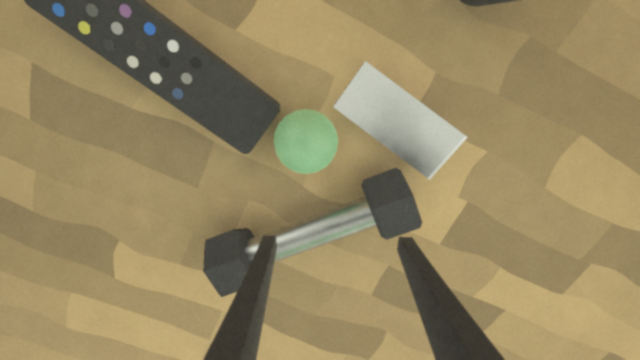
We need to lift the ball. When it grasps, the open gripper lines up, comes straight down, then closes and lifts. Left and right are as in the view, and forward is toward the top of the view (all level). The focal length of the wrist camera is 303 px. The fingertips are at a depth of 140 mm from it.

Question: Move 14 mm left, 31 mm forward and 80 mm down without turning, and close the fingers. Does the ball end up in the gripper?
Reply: Yes.

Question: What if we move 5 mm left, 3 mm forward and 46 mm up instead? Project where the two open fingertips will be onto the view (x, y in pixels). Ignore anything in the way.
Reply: (240, 315) and (418, 317)

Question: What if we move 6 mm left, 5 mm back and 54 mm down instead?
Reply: (279, 202) and (367, 203)

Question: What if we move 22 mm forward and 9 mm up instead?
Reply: (270, 207) and (408, 209)

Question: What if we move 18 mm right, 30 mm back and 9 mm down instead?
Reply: (315, 282) and (422, 283)

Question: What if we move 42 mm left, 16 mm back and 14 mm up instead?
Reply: (179, 291) and (307, 292)

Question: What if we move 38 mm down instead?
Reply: (284, 205) and (381, 206)

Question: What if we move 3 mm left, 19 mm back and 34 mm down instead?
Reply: (280, 238) and (375, 239)
